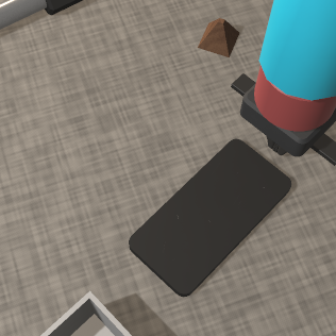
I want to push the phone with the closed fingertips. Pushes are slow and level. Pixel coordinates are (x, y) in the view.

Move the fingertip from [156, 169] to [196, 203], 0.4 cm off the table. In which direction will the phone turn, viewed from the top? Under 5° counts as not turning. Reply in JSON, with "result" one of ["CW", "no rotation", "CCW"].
{"result": "no rotation"}
